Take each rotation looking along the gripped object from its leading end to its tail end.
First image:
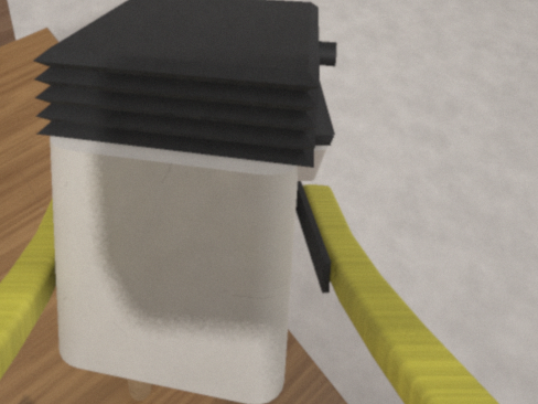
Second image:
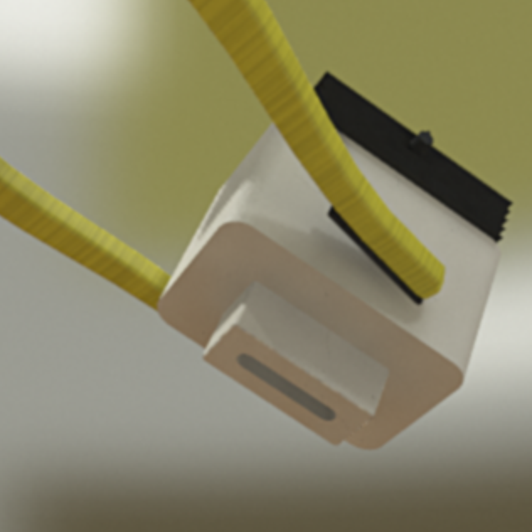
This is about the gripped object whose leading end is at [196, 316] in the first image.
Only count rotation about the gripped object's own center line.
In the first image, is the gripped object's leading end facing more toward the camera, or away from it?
Away
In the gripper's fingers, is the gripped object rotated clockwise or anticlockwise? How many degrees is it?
12° anticlockwise
